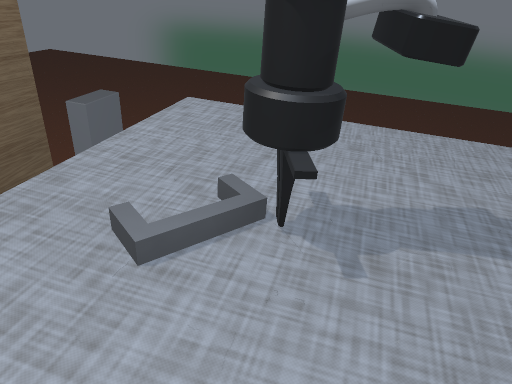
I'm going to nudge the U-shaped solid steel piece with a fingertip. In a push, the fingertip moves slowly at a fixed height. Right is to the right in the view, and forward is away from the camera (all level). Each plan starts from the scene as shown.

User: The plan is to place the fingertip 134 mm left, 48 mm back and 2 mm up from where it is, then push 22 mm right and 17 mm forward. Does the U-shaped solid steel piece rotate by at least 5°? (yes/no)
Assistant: no

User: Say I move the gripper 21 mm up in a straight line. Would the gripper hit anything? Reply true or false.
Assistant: false

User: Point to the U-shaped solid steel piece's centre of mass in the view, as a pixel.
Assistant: (196, 217)

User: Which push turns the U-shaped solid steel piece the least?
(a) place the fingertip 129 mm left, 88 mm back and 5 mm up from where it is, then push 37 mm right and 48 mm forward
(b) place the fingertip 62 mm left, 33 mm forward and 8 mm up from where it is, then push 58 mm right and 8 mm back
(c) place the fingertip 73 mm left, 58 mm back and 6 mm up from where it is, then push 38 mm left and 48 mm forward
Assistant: (a)

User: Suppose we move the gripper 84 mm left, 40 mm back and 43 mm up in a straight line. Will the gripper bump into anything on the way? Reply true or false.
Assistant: false

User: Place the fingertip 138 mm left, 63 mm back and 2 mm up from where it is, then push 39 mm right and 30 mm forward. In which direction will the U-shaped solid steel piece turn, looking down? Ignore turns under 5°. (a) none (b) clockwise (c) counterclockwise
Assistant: a

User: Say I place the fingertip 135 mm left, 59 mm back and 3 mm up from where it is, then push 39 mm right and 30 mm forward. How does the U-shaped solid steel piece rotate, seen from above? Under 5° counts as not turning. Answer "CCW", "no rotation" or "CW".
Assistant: no rotation

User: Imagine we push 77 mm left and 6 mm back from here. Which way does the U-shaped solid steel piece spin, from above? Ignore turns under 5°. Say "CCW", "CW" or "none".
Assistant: CCW

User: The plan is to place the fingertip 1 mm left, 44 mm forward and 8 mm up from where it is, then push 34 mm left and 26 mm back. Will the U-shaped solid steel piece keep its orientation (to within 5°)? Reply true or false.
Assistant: true

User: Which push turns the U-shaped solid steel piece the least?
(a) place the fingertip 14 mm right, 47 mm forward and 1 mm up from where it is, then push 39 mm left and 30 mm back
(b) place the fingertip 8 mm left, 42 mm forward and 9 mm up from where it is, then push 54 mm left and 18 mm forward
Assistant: (a)
